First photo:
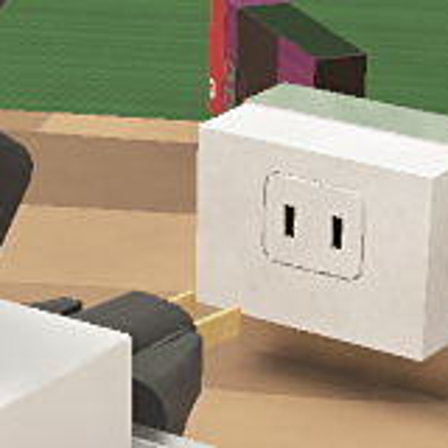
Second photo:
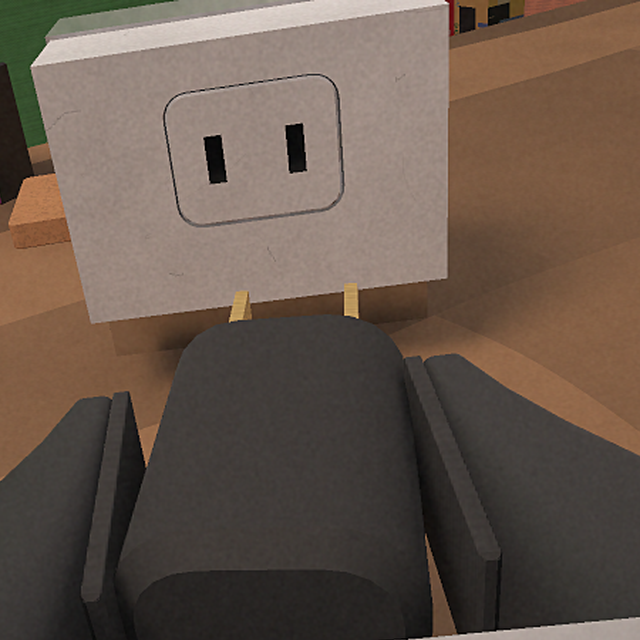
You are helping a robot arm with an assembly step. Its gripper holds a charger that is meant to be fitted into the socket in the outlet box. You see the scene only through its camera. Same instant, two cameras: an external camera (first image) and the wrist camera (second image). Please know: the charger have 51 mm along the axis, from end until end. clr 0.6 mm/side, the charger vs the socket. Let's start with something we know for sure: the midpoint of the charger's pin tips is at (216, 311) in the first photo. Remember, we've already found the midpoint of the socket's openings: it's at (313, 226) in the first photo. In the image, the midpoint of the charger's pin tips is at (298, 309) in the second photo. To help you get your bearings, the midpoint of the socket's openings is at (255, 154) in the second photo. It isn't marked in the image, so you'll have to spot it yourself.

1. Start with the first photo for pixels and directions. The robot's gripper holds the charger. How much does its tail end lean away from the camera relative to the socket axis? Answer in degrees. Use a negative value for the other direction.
6.1
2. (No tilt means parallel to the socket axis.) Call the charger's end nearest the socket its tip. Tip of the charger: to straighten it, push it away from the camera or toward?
Away
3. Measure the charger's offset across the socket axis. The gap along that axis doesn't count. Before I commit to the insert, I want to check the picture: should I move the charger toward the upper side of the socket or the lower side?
Move it toward the upper side in the picture.
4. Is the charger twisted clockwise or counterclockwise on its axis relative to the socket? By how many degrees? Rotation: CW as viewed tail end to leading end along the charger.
0.0°
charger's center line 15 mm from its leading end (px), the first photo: (169, 331)
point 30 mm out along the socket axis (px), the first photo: (240, 265)
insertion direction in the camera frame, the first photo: [0.59, -0.38, 0.72]
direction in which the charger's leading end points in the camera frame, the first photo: [0.69, -0.34, 0.64]
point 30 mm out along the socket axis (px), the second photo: (266, 224)
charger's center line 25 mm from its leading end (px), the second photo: (287, 429)
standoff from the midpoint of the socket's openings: 42.8 mm
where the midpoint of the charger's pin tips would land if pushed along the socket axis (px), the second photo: (274, 189)
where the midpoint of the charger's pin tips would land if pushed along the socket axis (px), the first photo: (320, 254)
